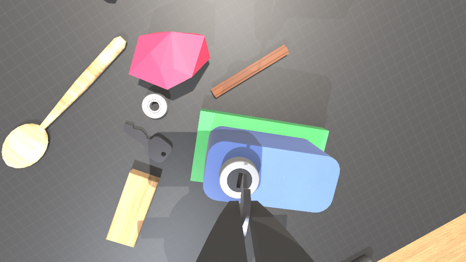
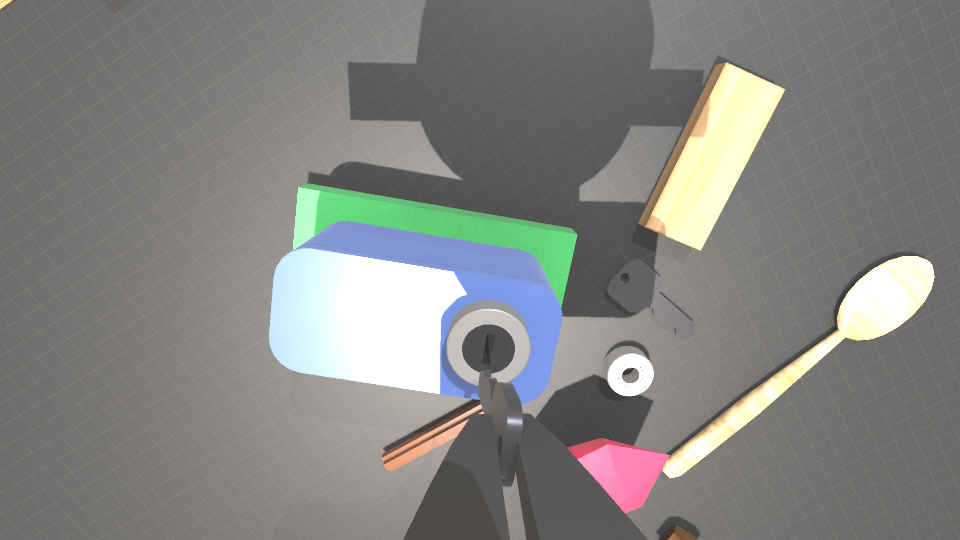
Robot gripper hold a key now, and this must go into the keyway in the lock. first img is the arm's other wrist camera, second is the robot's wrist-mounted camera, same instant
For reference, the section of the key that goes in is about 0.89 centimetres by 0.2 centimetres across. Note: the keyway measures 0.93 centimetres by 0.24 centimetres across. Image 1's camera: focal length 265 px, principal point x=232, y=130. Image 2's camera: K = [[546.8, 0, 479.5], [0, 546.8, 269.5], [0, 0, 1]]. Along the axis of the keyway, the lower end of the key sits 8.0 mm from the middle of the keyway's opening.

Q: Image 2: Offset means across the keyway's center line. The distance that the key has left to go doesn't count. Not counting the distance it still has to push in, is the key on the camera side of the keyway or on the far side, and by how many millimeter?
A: On the far side, 4.2 mm.

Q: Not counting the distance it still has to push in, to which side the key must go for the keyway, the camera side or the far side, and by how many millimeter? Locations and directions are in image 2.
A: To the camera side, 4.2 mm.

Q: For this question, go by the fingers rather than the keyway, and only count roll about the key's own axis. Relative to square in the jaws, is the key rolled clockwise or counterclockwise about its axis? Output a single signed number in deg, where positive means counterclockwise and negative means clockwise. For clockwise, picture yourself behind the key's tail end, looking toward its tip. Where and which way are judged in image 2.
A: -8

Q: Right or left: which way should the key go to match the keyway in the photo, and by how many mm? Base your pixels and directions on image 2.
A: Right, 1.8 mm

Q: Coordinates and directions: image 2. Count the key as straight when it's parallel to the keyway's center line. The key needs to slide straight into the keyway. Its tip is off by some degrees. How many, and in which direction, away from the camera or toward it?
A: 4 degrees, away from the camera.

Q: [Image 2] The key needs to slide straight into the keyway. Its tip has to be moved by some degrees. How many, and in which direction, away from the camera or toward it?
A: 4 degrees, toward the camera.

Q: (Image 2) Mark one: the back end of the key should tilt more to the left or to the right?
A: left

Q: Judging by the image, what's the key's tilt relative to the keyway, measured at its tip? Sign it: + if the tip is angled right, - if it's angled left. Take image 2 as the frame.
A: -7°
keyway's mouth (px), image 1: x=239, y=180
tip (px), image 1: x=243, y=178
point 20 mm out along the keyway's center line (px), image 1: x=243, y=195
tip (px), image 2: x=483, y=375
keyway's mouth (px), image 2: x=488, y=349
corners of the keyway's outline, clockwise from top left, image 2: x=487, y=333, x=495, y=334, x=489, y=365, x=481, y=363
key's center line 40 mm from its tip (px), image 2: x=509, y=451
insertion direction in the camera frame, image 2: [-0.01, -0.25, 0.97]
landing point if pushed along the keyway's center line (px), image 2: x=482, y=363
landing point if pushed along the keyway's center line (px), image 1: x=242, y=173
